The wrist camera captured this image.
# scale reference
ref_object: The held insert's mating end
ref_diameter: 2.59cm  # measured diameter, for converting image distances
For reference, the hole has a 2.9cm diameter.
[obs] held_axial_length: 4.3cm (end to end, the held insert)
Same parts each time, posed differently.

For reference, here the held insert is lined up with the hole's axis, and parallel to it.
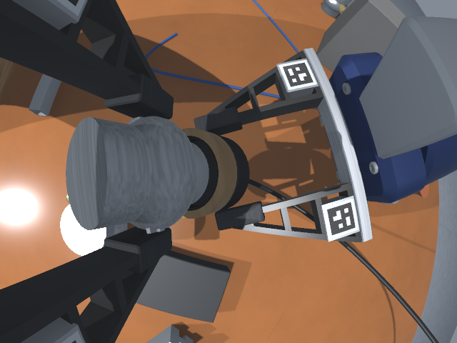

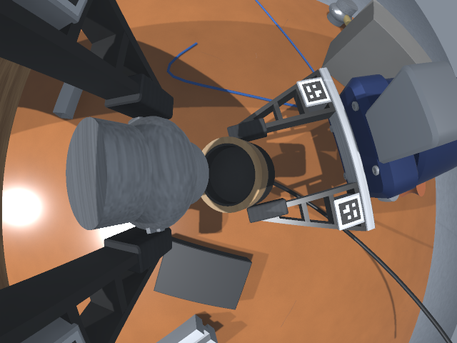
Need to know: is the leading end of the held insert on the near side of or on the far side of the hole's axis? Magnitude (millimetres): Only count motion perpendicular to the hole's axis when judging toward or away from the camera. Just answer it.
6.1 mm to the far side
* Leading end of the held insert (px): (183, 173)
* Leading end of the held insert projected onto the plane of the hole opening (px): (214, 173)
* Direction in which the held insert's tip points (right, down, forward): [0.46, 0.00, 0.89]
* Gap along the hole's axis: 24.3 mm

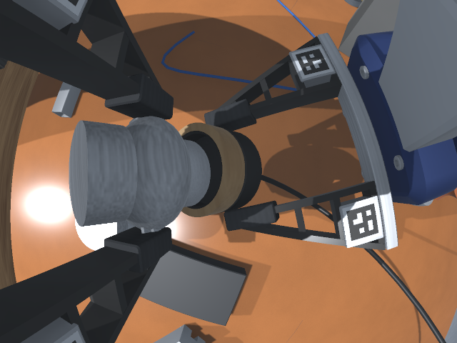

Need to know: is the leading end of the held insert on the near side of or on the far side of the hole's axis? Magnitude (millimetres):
1.5 mm to the far side
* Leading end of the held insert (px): (187, 173)
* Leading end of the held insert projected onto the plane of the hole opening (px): (189, 173)
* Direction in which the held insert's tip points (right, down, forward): [0.61, 0.00, 0.79]
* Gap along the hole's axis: 0.9 mm

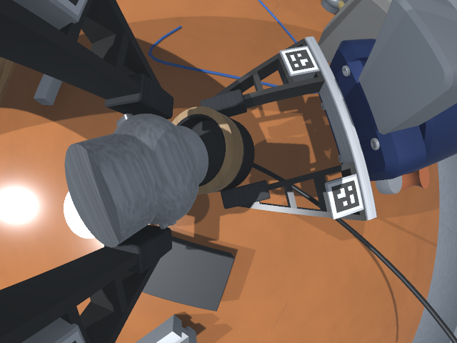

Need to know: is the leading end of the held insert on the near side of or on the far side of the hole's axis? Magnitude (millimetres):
1.2 mm to the far side
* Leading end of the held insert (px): (182, 157)
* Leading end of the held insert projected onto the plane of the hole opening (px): (189, 157)
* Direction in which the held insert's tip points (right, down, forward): [0.43, -0.30, 0.85]
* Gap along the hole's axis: 4.9 mm
